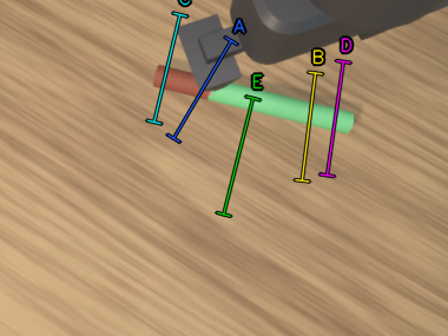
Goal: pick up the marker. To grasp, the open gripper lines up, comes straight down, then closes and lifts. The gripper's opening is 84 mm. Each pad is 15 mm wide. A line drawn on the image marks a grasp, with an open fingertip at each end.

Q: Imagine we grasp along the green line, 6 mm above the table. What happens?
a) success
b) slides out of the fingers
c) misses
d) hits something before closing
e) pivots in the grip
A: d
